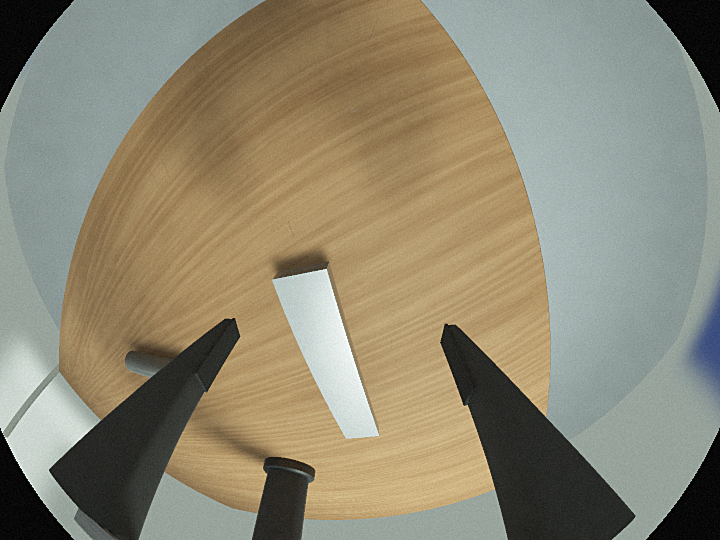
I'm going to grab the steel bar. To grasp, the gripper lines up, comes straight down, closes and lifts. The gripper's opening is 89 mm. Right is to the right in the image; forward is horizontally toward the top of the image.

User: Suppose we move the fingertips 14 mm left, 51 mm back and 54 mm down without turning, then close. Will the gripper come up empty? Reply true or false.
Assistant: true

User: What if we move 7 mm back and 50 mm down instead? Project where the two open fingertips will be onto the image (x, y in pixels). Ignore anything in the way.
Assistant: (274, 290) and (417, 292)

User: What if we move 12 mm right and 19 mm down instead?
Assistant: (274, 306) and (453, 308)

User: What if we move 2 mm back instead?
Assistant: (238, 330) and (441, 336)

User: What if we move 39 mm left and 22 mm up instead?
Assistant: (151, 345) and (346, 374)
